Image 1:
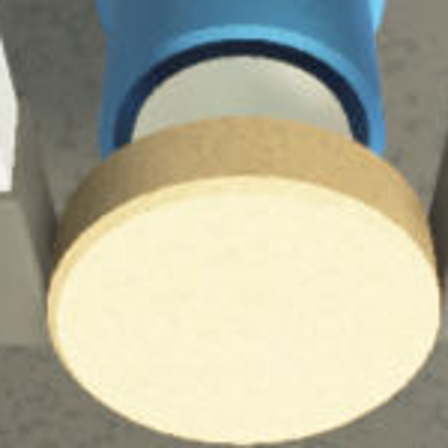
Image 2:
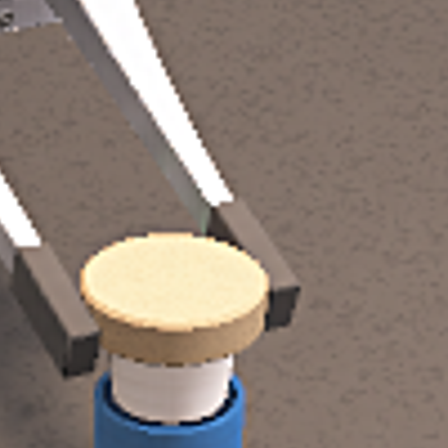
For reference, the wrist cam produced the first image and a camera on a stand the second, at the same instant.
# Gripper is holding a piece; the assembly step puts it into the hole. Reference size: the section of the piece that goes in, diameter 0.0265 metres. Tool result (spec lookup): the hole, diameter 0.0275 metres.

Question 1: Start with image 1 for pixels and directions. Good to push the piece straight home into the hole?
Yes. It's lined up and straight, so push it straight in.
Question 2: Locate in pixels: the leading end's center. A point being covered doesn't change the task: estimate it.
[241, 145]
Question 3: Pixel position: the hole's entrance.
[241, 144]
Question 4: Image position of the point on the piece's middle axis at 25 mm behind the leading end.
[243, 317]
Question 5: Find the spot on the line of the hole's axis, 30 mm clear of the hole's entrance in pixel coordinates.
[243, 356]
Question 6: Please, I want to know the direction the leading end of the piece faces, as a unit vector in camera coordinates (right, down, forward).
[0.00, -0.76, 0.65]
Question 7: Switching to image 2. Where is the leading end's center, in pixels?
[169, 392]
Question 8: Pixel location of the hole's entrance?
[169, 392]
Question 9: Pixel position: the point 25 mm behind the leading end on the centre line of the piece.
[172, 284]
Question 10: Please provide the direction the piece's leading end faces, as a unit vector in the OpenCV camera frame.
[0.01, 0.80, 0.59]
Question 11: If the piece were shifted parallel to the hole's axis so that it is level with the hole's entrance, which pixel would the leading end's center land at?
[169, 392]
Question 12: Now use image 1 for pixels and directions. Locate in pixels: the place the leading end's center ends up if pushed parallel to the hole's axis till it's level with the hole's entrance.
[241, 144]
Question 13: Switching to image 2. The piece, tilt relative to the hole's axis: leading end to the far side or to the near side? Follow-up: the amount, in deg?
0°
